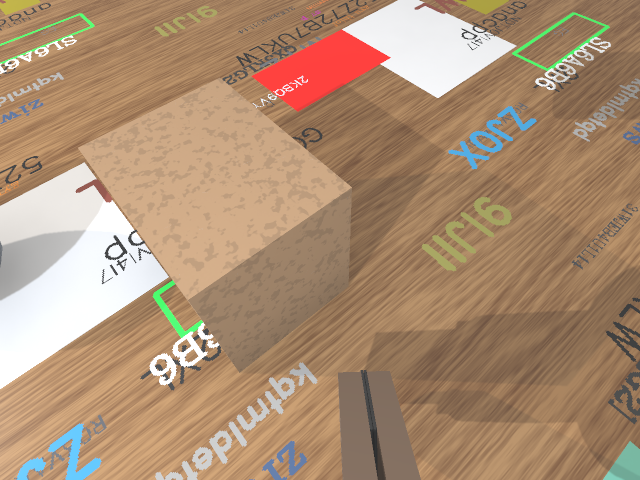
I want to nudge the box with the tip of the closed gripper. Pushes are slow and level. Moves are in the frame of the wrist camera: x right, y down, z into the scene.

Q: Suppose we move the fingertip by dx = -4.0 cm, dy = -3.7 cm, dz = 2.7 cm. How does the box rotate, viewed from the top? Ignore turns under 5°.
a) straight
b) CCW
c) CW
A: a
